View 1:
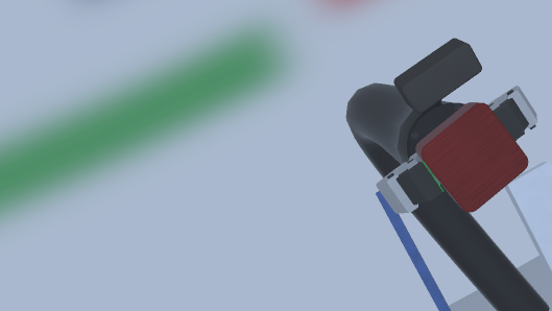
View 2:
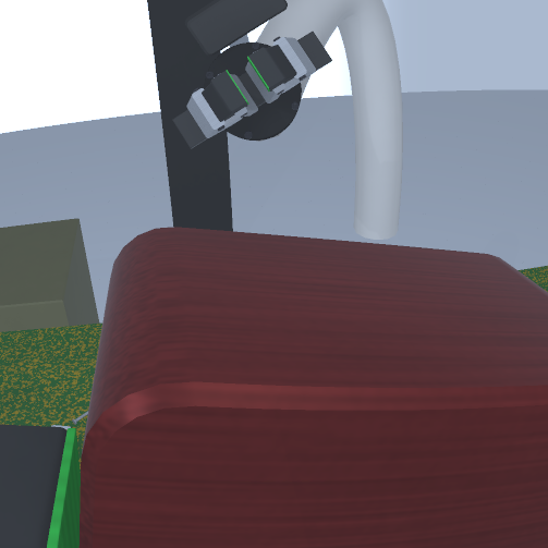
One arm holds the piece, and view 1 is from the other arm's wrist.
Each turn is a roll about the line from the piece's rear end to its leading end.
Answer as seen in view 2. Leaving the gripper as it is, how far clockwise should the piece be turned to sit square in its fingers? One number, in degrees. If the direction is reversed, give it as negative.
-4
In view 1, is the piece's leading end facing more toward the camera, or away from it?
toward
